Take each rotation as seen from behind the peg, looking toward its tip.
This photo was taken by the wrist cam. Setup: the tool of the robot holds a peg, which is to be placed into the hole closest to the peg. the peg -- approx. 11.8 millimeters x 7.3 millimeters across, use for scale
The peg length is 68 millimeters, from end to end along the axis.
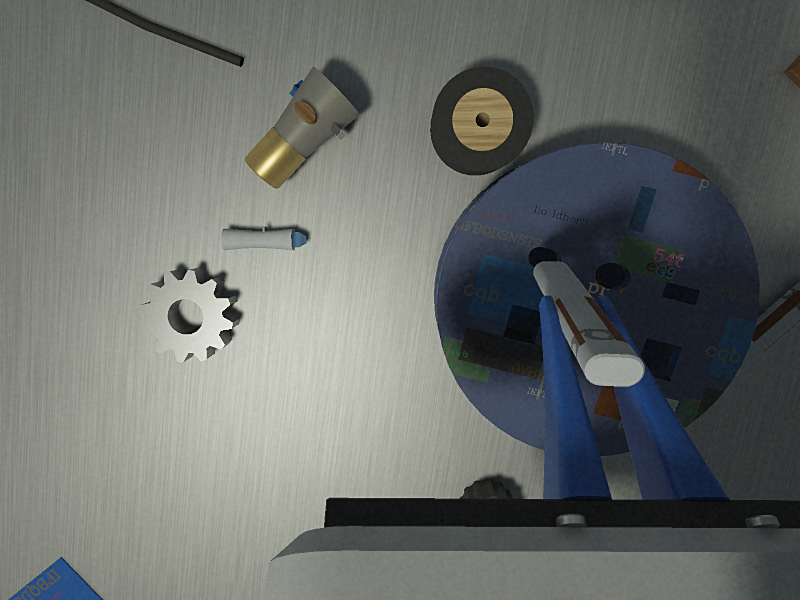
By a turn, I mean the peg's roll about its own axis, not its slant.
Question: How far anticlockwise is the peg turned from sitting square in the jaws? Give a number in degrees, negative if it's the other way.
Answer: 1
